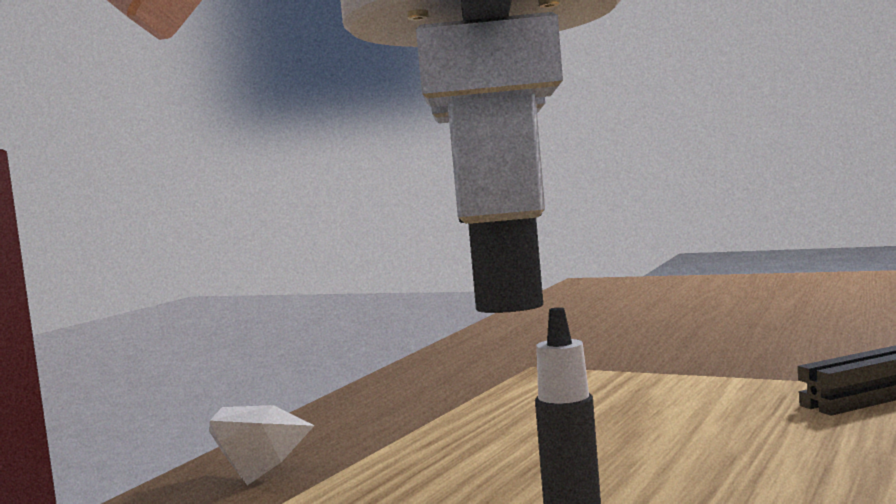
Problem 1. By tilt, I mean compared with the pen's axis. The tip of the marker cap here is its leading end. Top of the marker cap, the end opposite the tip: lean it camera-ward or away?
Camera-ward
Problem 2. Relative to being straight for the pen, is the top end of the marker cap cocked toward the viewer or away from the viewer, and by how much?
Away from the viewer, 2°
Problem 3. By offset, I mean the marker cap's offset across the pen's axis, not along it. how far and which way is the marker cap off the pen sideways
12.0 mm left
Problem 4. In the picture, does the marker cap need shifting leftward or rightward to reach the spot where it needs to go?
It needs shifting rightward.
